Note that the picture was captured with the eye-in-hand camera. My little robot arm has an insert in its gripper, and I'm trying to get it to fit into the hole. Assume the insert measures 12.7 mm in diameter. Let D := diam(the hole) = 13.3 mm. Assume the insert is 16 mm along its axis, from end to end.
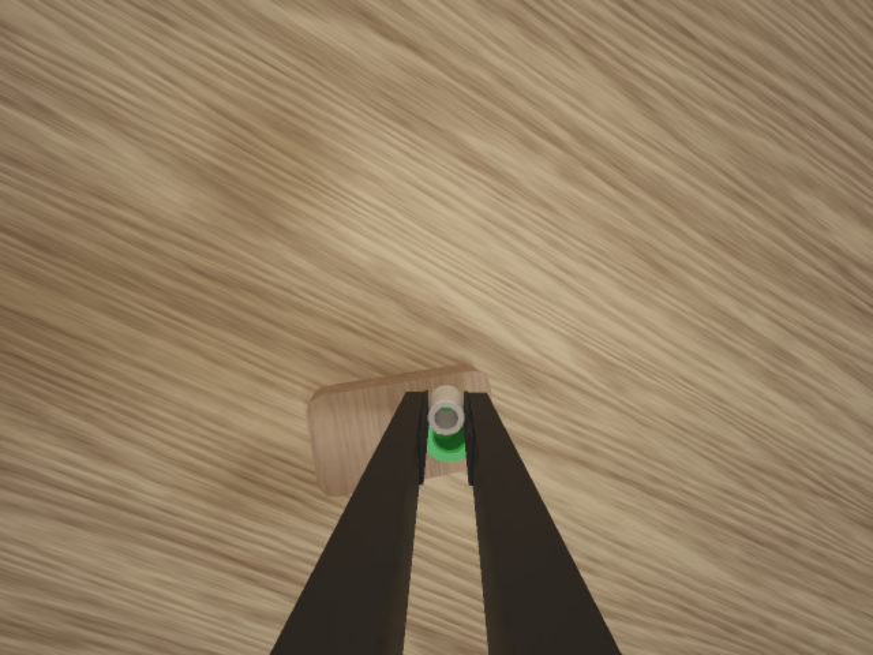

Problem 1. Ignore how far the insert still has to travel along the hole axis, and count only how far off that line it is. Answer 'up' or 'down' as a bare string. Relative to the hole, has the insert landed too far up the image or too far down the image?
up
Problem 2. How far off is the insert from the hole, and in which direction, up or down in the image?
14 mm up
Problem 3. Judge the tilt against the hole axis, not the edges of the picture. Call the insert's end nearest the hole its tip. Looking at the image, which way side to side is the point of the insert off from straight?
Right
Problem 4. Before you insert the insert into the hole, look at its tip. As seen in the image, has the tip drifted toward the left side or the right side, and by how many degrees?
The right side, 11 degrees
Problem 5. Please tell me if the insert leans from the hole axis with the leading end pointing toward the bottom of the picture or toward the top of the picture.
up
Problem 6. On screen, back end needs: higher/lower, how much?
Higher, 7°
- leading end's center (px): (446, 401)
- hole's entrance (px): (451, 434)
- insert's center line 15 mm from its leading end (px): (446, 417)
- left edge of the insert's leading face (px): (429, 400)
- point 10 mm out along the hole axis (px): (456, 443)
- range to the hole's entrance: 17.0 cm
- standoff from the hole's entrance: 3 mm
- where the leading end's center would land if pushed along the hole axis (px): (444, 399)
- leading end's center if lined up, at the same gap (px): (452, 436)
